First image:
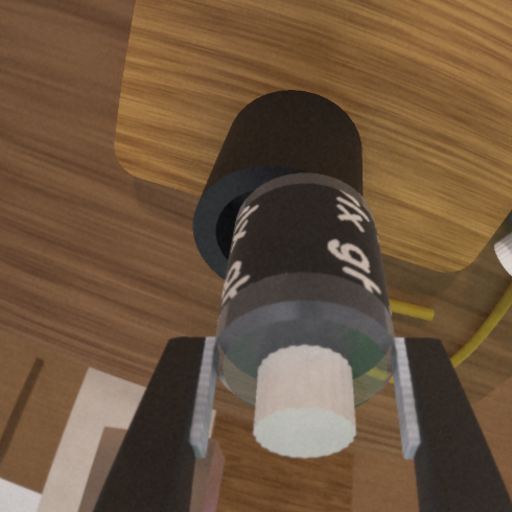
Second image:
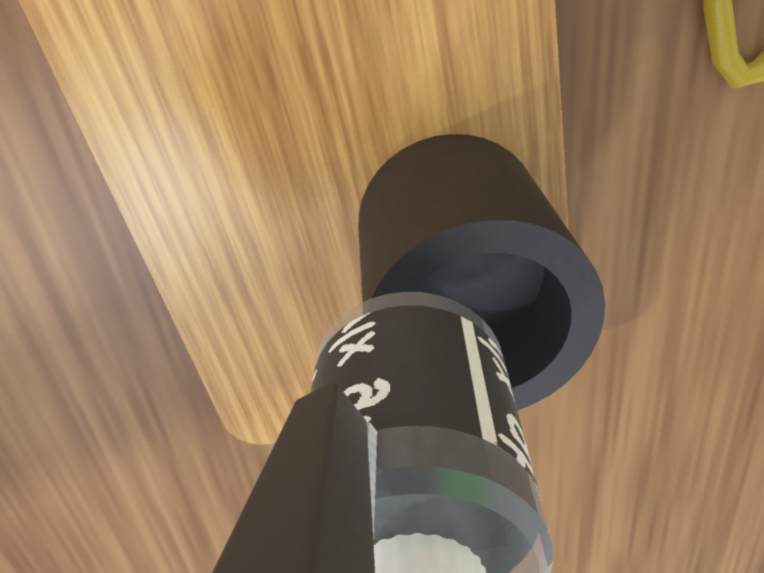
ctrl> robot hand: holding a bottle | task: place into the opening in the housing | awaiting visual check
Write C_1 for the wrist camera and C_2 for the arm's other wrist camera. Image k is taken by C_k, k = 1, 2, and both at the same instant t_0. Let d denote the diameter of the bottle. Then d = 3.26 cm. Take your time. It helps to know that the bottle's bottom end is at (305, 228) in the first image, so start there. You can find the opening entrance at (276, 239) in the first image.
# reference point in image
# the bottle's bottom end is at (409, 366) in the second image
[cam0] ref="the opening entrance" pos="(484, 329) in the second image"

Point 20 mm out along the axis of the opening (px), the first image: (266, 292)
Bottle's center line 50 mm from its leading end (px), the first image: (304, 412)
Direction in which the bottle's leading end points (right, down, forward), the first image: [0.01, -0.68, 0.74]
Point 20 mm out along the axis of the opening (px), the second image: (508, 399)
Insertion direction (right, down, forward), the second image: [-0.06, -0.53, 0.85]
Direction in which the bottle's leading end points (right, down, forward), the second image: [0.02, -0.48, 0.87]
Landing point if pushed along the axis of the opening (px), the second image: (403, 329)
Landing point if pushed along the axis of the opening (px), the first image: (308, 201)
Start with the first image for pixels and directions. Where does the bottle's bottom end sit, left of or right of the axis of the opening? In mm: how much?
Right, 6.6 mm
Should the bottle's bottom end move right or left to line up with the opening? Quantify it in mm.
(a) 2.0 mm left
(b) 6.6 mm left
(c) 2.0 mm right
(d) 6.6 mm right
b
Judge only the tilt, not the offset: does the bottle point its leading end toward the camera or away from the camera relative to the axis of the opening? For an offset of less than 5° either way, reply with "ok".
ok
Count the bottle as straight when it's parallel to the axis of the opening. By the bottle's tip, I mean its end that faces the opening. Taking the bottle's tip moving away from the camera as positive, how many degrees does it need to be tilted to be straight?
-3°
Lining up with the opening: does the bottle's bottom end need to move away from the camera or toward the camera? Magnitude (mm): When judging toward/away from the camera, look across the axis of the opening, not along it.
Away, 14.4 mm
